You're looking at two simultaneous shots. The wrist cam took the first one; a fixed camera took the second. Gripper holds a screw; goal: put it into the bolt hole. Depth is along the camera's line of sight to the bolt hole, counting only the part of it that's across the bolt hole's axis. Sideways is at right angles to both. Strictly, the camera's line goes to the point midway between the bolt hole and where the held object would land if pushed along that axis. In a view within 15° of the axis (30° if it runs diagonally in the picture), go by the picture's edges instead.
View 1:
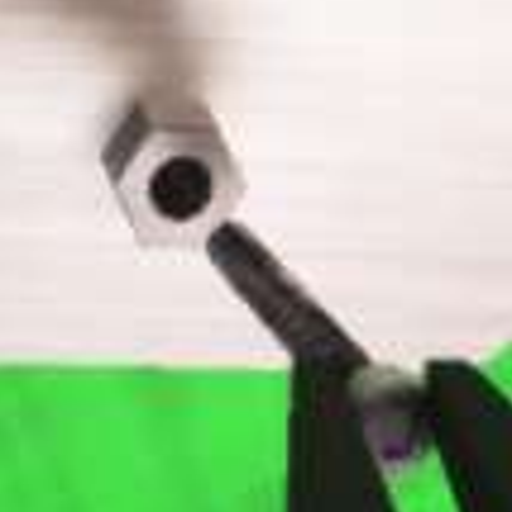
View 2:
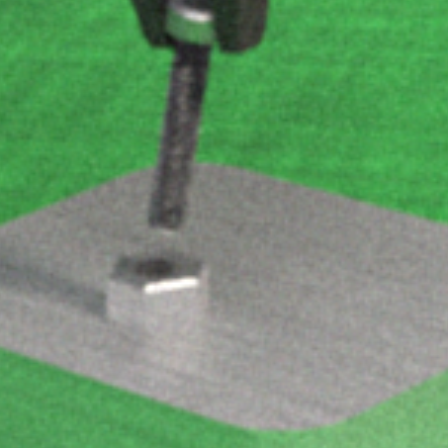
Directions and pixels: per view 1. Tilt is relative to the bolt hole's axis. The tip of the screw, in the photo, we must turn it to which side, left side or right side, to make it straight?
right
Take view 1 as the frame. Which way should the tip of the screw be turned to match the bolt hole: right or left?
Right
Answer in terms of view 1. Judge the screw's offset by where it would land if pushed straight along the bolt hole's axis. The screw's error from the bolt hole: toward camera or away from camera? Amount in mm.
Away from camera, 3.0 mm.
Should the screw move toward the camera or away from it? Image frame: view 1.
toward
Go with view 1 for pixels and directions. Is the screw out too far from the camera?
Yes
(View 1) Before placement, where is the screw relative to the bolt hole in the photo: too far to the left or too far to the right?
It's too far to the right.
